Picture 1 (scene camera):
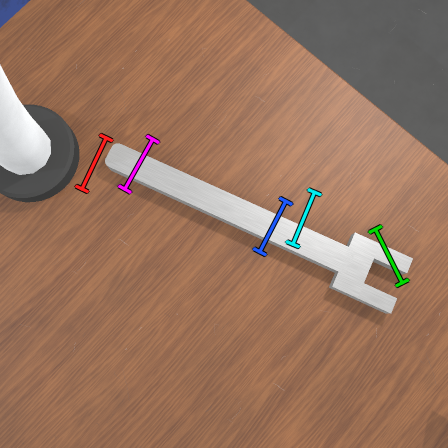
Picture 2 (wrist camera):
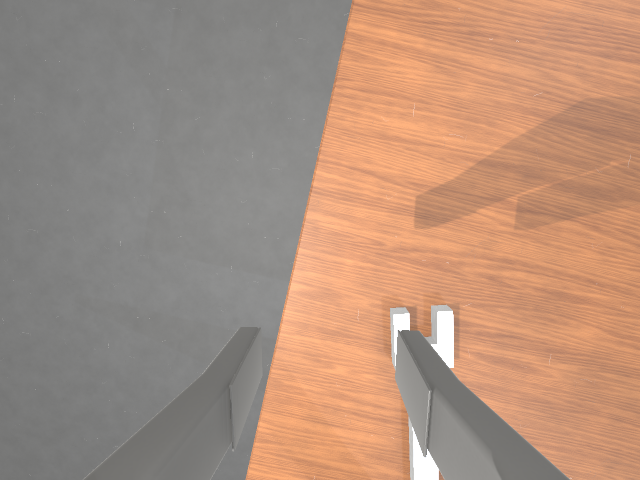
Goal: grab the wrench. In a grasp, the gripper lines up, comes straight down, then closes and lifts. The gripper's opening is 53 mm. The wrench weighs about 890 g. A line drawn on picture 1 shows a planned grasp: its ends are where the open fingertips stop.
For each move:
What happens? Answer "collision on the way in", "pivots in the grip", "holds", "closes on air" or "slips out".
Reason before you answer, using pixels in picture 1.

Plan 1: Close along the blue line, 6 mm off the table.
Open fingertips: (259, 251) and (285, 201)
Way in: clear.
The fingers overlap it by 8 mm from their tips.
Width at the pads: 24 mm
Once gripped, the pads press on it head-on.
Weight: about 890 g
Center of mass: (264, 225), 7 mm horizontally from the middle of where it's gripped
The pads can hold that.
Answer: holds
